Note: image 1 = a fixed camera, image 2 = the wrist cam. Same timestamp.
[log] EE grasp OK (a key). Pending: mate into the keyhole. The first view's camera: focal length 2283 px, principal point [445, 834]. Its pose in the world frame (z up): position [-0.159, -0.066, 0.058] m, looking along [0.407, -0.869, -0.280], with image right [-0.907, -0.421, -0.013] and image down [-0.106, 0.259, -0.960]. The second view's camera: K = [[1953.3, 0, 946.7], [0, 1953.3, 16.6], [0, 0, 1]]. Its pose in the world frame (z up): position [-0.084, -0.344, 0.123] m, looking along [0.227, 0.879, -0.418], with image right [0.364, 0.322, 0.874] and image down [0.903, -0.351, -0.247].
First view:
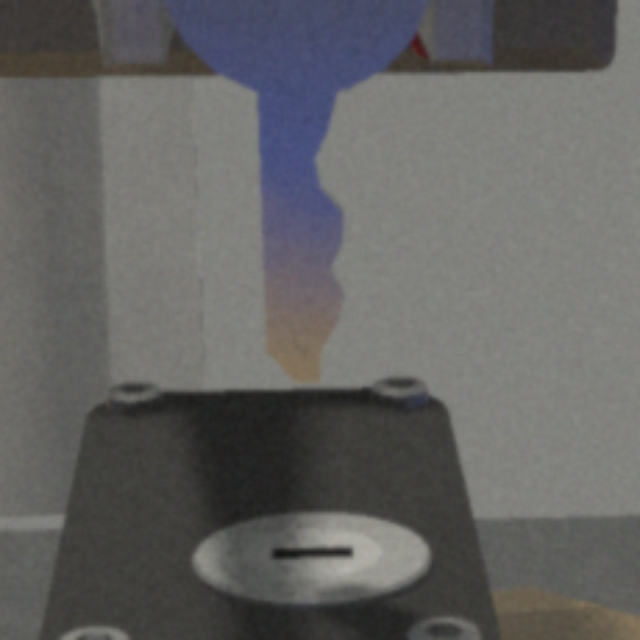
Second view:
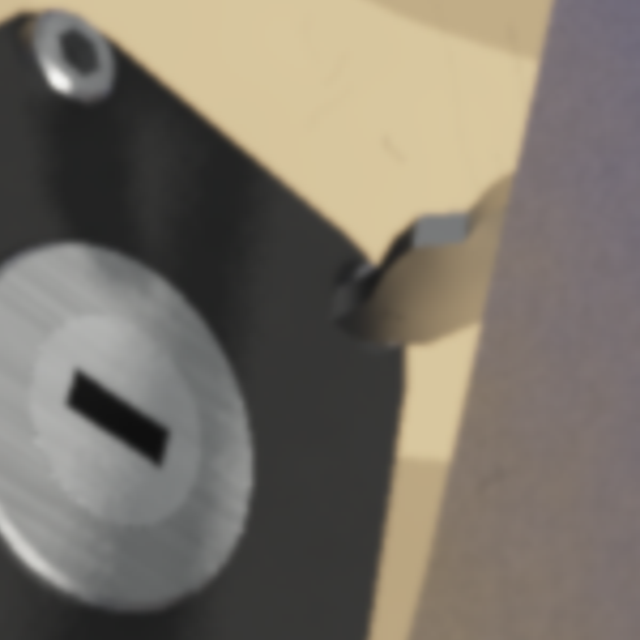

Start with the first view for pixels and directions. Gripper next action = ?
It's lined up and straight, so guide it straight in.
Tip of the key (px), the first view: [307, 378]
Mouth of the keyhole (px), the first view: [312, 553]
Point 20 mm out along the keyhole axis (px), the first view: [306, 354]
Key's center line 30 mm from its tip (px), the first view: [298, 48]
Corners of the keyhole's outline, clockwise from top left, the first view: [271, 548], [352, 546], [353, 557], [271, 559]
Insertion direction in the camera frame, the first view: [0.00, 0.88, 0.48]
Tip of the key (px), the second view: [346, 314]
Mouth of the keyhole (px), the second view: [118, 418]
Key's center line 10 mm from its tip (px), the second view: [483, 252]
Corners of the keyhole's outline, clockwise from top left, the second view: [75, 366], [170, 431], [160, 469], [63, 405]
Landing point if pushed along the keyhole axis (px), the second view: [119, 417]
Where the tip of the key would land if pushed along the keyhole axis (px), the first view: [312, 553]
